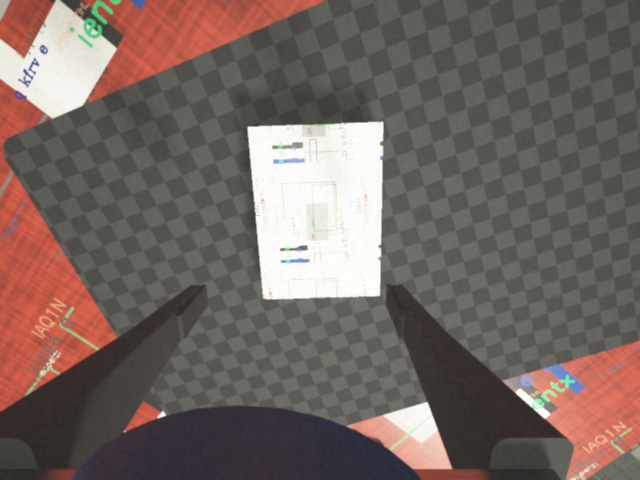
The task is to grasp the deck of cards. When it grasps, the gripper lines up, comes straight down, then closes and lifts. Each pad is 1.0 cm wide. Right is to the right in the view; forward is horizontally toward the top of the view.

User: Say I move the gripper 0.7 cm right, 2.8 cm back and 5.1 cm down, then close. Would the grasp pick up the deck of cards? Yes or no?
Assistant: No

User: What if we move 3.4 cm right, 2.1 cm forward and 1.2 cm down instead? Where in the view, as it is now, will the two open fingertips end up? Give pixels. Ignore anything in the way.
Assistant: (291, 237) and (462, 237)

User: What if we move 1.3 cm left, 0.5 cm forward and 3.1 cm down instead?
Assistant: (202, 258) and (348, 258)

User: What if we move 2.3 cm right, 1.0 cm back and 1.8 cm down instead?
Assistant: (271, 296) and (425, 296)

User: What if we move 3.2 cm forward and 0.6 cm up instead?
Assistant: (193, 223) and (394, 222)

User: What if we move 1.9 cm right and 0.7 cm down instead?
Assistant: (256, 288) and (426, 287)
